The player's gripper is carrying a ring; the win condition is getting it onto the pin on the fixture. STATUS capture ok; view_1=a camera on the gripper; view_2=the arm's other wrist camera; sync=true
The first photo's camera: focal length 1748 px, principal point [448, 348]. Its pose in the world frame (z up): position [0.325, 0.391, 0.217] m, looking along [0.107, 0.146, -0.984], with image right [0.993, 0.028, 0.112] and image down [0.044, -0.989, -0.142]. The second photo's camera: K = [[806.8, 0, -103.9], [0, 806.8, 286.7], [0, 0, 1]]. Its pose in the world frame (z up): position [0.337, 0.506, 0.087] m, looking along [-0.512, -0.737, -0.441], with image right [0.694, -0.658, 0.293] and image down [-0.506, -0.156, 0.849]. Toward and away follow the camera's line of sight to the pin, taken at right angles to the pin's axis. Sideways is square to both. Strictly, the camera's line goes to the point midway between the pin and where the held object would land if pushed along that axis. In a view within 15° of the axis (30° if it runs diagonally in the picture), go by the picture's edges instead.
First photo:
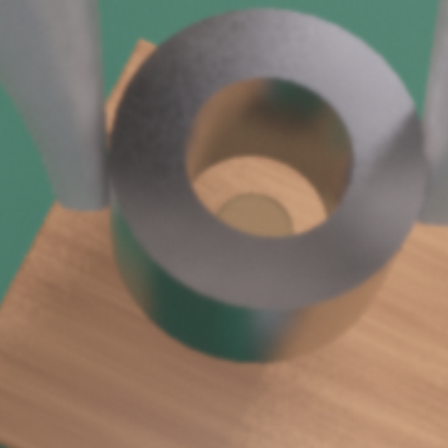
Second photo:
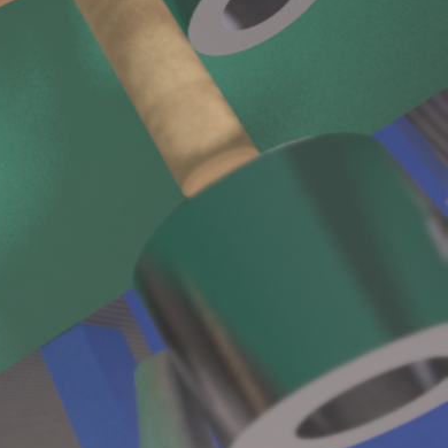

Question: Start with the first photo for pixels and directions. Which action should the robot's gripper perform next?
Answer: Swing the ring's rear end 4.0 degrees left and 5.7 degrees down in the image, pivoting on its leading end. Then slide it straight on.
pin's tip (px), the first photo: [252, 231]
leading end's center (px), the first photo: [253, 227]
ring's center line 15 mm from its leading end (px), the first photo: [266, 173]
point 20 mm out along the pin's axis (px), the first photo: [253, 182]
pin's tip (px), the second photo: [222, 177]
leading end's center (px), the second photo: [256, 229]
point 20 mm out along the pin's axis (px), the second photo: [327, 352]
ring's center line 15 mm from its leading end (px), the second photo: [344, 357]
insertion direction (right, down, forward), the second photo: [-0.29, -0.85, 0.44]
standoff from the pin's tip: 6.2 mm
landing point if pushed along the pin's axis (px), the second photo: [226, 179]
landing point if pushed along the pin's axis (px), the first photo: [252, 241]
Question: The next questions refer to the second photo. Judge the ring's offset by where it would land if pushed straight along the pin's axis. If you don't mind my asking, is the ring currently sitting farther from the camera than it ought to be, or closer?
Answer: farther
